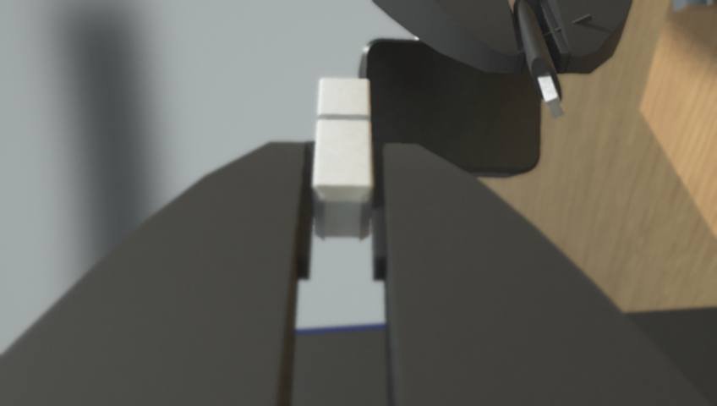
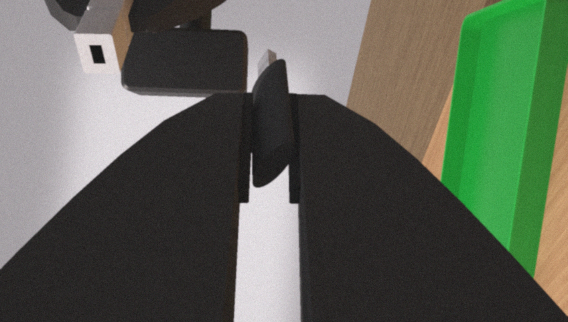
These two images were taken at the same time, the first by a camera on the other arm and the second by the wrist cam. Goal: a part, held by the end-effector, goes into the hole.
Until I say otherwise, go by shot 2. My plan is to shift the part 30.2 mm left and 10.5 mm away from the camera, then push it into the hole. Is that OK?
Not yet. Swing the part's tail end 3.4° away from the camera, pivoting on its tip. Roll it 30.9° counterclockwise, as seen from its tail end. Then make that move, and guide it straight in.
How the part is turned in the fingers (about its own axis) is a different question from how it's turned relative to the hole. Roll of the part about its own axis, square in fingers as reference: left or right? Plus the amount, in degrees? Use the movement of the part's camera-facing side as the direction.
30.8° right
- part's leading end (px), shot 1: [555, 108]
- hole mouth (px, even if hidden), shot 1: [344, 104]
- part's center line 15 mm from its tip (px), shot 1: [539, 60]
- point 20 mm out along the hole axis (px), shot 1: [345, 35]
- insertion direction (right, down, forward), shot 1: [0.01, 0.68, -0.73]
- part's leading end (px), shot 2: [266, 57]
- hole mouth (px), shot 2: [97, 54]
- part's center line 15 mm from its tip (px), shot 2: [269, 106]
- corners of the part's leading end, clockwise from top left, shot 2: [267, 48], [276, 52], [265, 67], [257, 63]
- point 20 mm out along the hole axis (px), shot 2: [69, 124]
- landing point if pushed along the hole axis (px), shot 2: [267, 49]
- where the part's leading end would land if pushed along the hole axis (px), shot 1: [559, 119]
